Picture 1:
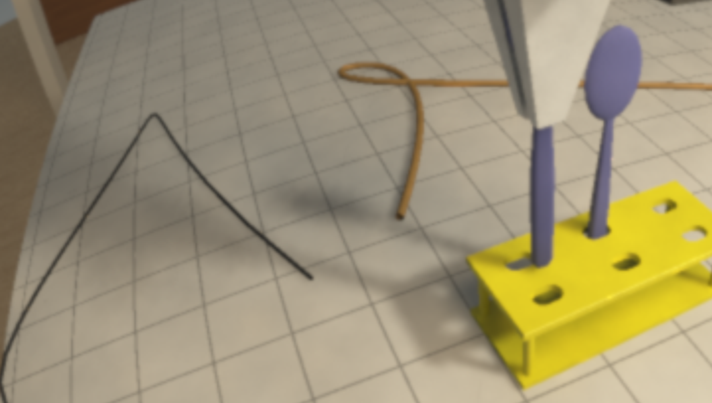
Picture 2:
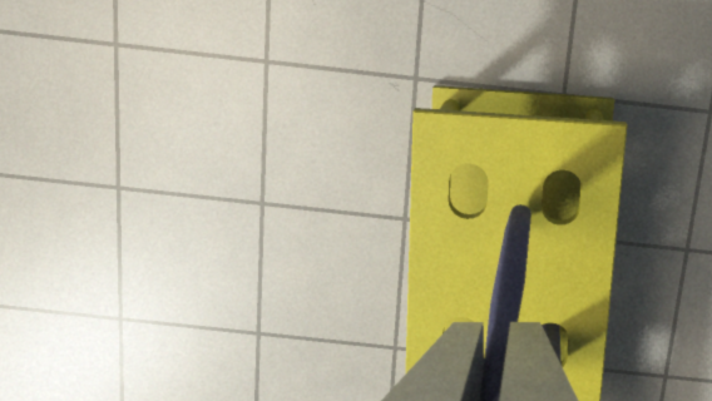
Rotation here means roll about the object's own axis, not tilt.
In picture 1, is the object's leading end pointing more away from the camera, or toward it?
Away

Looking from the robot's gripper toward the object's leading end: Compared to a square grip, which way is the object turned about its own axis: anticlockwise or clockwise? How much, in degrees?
17.2 degrees clockwise

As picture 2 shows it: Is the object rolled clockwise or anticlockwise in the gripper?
Clockwise
